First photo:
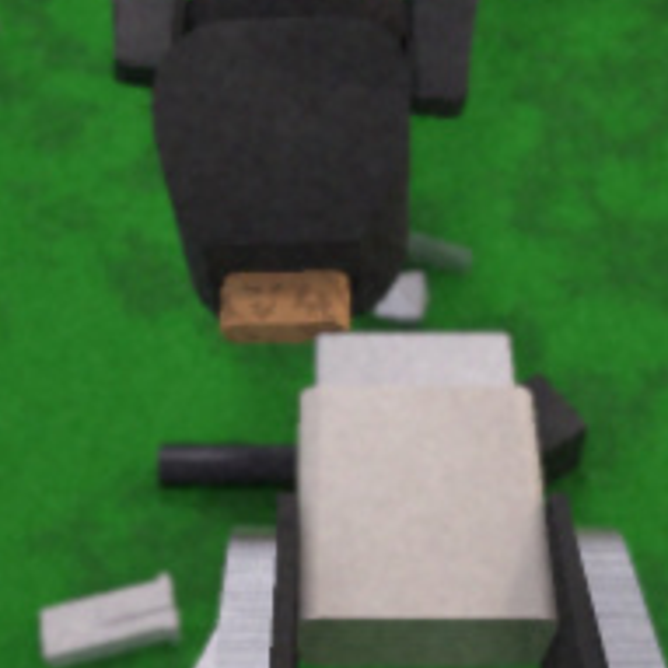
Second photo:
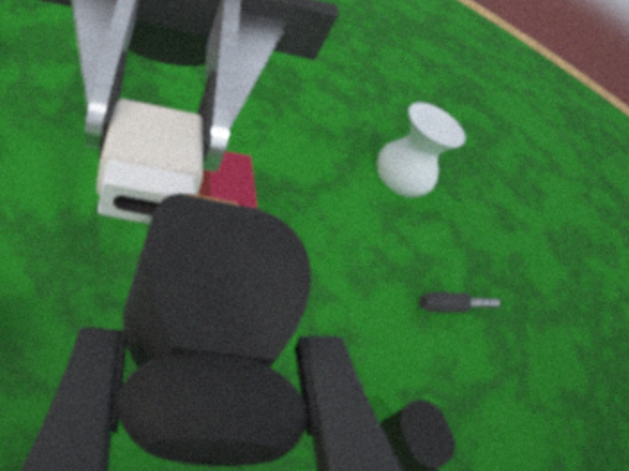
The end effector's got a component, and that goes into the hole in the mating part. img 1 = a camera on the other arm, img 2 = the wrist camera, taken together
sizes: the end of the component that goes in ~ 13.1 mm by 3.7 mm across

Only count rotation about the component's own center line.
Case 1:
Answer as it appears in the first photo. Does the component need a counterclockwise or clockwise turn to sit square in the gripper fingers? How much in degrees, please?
11° clockwise
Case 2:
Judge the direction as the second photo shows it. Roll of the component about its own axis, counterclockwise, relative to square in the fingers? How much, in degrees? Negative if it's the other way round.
-11
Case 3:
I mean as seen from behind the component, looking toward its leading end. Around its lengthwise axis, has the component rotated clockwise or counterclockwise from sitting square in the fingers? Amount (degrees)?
11° clockwise
